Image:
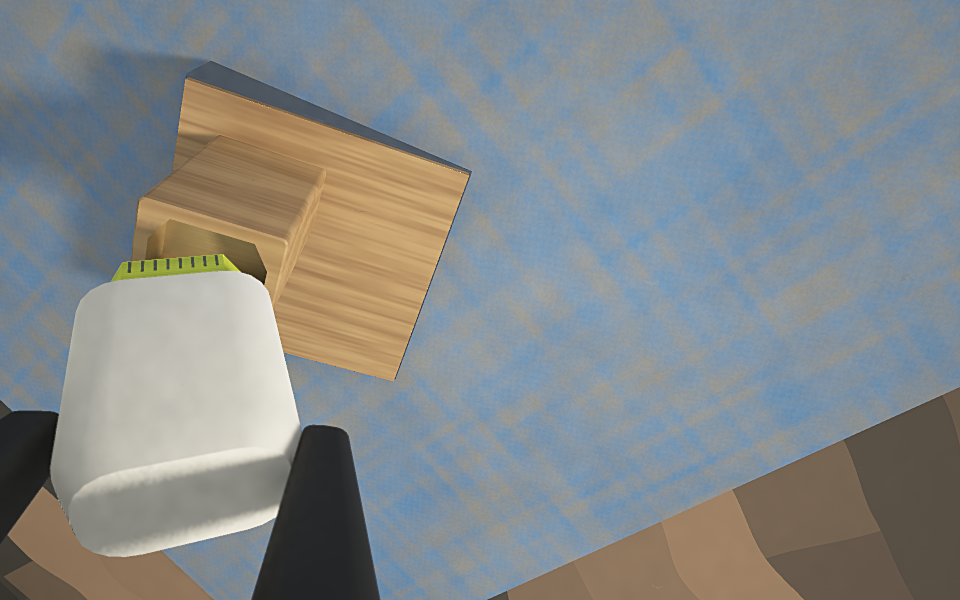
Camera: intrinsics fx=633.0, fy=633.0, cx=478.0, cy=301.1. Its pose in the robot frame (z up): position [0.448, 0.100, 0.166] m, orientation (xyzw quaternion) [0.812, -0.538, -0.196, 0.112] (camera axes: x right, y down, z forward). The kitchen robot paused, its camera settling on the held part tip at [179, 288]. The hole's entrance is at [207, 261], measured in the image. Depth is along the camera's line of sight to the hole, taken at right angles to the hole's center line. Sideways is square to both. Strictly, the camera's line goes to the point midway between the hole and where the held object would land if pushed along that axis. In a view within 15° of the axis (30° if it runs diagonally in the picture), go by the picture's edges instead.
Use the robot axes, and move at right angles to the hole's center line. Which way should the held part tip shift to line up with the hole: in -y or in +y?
-y
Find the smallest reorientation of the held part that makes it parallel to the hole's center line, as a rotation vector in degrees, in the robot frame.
[-21, 1, 0]
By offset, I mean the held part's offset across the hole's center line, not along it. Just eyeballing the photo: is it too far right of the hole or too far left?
It's too far left.
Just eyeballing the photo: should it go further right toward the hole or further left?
It should go further right.
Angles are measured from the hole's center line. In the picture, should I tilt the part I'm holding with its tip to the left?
No
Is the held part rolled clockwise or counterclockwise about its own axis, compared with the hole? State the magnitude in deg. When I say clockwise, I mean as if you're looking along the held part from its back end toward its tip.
counterclockwise, 14°
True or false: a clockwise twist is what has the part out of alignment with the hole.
False
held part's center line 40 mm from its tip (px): [186, 448]
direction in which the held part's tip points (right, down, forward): [-0.37, -0.56, 0.74]
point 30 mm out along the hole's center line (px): [146, 341]
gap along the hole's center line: 1.28 cm
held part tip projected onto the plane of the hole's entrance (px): [202, 258]
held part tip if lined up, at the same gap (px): [184, 290]
